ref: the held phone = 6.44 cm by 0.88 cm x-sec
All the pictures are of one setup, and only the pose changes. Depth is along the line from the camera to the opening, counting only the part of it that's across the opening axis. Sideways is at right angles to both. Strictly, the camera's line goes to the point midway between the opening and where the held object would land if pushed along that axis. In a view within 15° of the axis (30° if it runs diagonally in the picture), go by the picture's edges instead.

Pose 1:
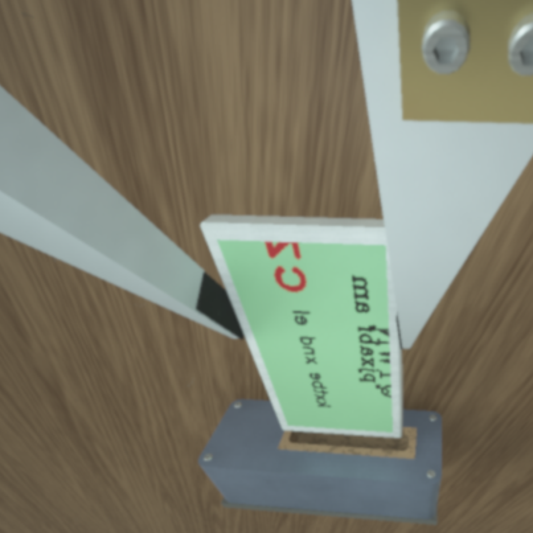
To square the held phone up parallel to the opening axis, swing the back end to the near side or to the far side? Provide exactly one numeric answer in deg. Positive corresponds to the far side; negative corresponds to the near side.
0
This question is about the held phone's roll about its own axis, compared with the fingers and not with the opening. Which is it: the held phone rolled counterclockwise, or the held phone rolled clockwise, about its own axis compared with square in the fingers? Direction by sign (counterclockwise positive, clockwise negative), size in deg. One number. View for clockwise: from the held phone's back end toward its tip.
0
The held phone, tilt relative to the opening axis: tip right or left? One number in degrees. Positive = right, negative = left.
0
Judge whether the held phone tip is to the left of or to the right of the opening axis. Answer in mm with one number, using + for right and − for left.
-2.4
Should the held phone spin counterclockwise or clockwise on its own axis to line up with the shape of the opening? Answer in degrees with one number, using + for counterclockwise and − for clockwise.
0
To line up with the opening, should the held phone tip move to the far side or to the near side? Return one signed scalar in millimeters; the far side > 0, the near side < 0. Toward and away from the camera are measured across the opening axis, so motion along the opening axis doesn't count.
+2.1

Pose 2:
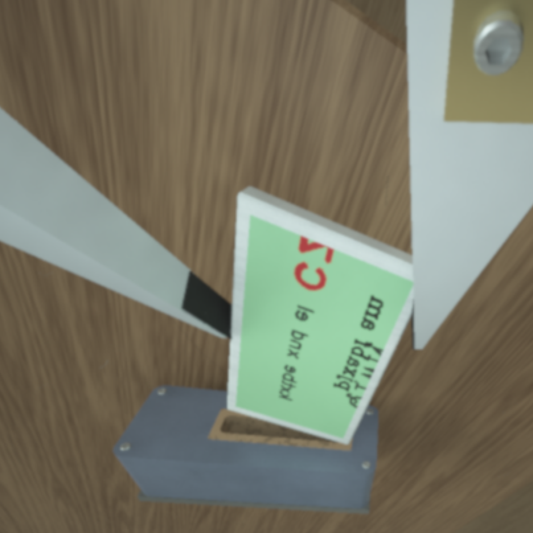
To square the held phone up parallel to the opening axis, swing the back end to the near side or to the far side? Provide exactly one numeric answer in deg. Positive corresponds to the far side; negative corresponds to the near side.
+4
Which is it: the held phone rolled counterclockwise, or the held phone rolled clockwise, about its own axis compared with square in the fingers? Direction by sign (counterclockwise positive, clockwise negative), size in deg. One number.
0
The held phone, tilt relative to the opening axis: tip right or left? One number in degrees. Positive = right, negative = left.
-11
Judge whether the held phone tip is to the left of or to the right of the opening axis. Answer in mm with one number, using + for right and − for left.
+3.8
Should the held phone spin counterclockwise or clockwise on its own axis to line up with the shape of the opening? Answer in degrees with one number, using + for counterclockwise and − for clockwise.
+6
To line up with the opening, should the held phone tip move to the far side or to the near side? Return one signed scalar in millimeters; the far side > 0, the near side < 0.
+7.0

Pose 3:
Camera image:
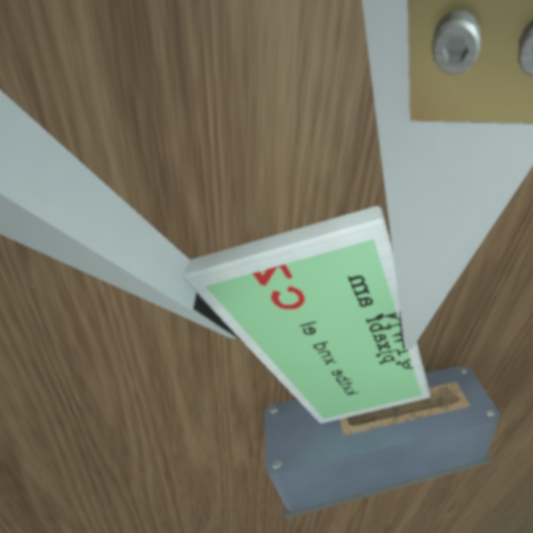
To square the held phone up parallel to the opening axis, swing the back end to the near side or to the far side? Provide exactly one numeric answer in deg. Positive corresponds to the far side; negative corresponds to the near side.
+13
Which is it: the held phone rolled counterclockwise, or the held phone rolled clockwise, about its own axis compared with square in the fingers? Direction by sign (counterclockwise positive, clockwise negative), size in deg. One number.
+14
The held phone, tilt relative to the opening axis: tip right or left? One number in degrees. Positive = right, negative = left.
+12
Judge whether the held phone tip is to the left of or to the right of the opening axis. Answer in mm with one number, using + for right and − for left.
-17.3
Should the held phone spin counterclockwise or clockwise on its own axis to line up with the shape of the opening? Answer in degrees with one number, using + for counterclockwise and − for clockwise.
+9
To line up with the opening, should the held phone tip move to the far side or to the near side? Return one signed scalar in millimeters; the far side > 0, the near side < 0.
+5.2

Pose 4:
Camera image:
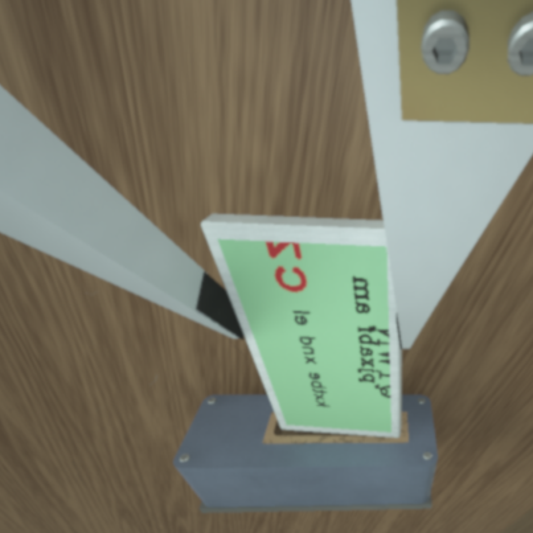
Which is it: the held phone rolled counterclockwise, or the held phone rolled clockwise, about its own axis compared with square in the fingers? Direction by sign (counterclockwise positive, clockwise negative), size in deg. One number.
0
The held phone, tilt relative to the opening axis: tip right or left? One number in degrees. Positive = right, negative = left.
+2
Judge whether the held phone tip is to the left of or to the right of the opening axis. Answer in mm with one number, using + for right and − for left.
+1.5
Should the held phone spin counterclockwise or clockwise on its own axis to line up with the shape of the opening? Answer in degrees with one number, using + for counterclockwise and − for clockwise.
+7
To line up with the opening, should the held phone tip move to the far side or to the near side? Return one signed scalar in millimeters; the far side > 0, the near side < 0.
+2.4

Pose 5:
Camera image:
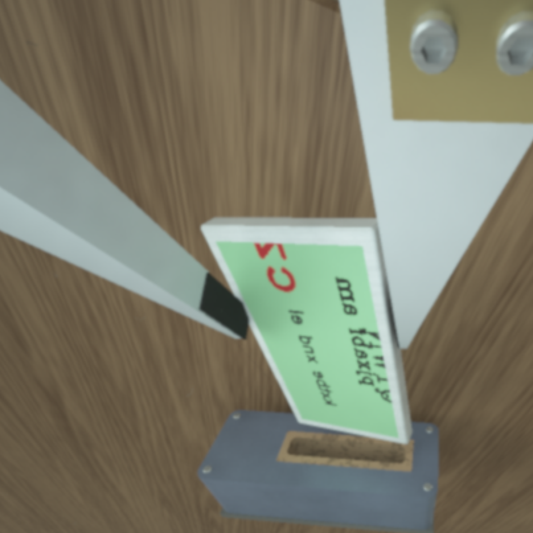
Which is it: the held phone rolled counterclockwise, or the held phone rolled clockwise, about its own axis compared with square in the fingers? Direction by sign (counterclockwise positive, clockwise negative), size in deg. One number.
-13
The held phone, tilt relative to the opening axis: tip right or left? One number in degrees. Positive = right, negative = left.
+6
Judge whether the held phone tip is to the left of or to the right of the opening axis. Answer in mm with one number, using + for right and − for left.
+5.7
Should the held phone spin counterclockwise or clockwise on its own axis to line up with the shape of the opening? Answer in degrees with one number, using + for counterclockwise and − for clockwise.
+13

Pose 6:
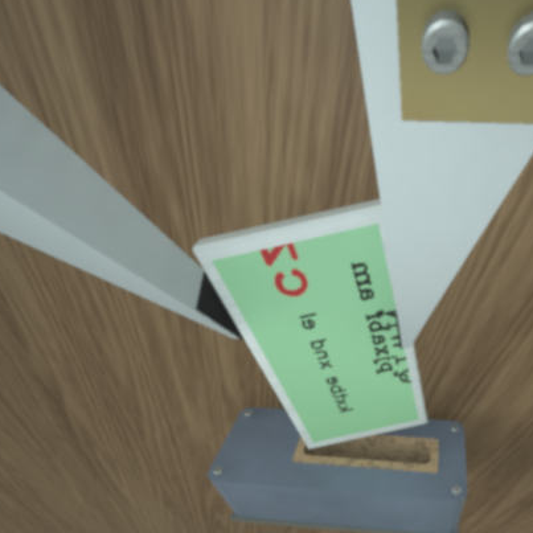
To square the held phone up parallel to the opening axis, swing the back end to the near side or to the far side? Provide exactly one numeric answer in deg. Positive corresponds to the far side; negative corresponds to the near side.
-4
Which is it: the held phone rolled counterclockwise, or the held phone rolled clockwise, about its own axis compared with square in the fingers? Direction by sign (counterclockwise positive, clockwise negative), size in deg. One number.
+13
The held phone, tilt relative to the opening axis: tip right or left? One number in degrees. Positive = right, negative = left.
+10
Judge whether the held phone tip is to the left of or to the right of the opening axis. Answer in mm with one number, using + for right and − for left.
+1.4
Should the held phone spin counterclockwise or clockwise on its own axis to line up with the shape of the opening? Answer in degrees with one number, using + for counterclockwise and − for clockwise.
-13
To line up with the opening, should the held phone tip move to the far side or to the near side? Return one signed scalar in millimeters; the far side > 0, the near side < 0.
-5.9

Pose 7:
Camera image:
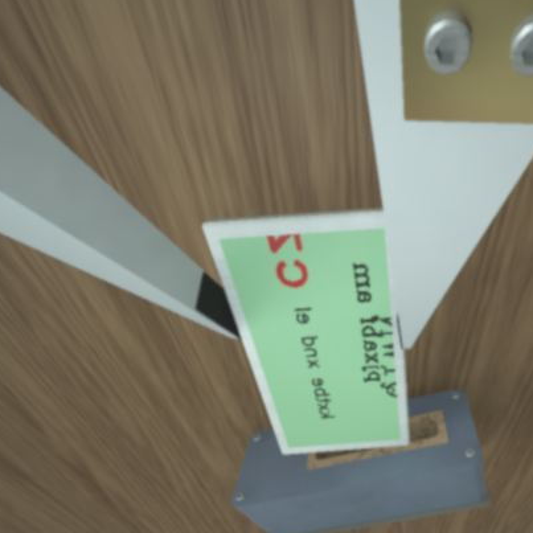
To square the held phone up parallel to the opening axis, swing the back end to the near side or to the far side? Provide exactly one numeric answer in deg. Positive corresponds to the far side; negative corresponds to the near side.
-5
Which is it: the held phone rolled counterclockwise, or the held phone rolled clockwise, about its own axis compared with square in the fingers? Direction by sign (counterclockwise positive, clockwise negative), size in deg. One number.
+7
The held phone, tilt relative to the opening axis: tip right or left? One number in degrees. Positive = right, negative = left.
-14
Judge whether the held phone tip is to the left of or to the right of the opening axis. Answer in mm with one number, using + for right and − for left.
-14.4
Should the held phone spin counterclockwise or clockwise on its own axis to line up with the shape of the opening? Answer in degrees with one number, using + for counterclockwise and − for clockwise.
0
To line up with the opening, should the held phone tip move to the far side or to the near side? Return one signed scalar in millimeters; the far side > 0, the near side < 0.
+0.8

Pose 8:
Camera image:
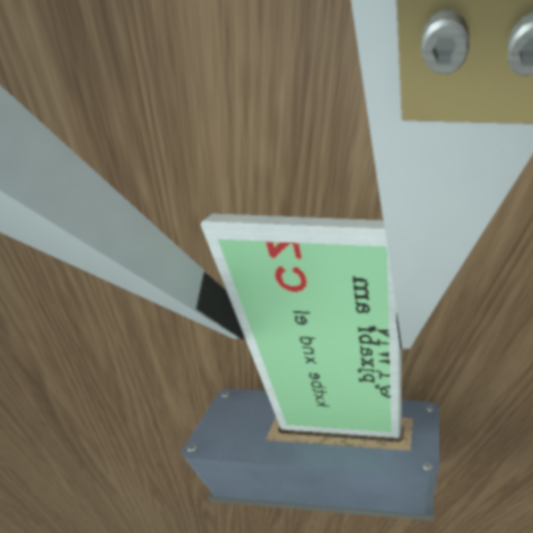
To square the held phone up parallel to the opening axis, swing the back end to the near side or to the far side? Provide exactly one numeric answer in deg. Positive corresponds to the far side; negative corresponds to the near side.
0
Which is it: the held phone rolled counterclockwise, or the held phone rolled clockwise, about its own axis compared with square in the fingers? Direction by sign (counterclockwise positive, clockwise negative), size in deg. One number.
0
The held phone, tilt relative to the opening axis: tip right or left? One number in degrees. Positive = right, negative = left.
0
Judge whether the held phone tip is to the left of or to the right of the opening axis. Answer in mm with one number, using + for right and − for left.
0.0
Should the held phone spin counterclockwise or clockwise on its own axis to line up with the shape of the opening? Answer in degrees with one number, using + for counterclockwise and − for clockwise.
0
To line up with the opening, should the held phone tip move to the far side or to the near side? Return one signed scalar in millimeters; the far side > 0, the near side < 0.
0.0
